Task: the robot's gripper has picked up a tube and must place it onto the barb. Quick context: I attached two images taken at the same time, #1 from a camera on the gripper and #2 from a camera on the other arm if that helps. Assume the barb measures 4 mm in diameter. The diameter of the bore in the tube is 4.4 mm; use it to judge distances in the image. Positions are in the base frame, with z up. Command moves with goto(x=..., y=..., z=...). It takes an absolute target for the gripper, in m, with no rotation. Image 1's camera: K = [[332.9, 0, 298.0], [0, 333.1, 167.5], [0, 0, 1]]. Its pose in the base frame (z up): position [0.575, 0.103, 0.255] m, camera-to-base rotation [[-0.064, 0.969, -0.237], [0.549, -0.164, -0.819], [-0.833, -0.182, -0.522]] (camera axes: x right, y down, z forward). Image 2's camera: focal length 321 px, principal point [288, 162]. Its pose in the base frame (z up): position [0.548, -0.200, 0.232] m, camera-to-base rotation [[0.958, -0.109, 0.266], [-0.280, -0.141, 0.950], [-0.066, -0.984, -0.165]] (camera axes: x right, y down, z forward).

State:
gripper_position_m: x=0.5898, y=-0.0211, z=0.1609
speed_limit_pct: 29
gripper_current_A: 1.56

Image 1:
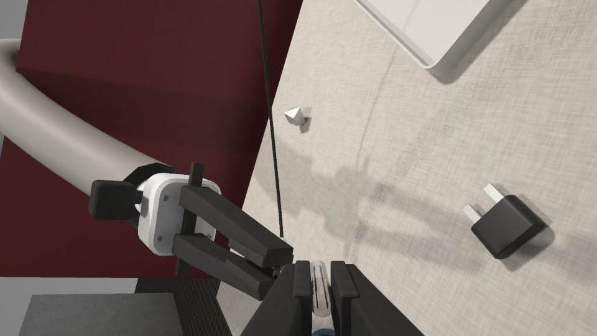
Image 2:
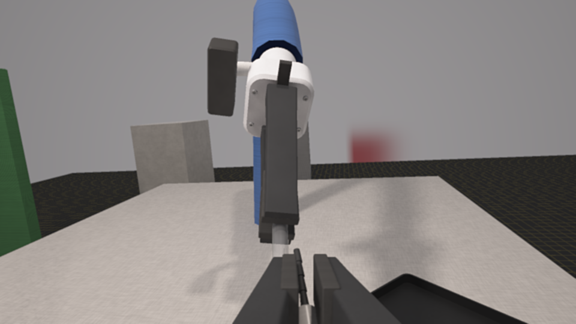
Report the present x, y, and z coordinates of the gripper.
x=0.5898, y=-0.0211, z=0.1609
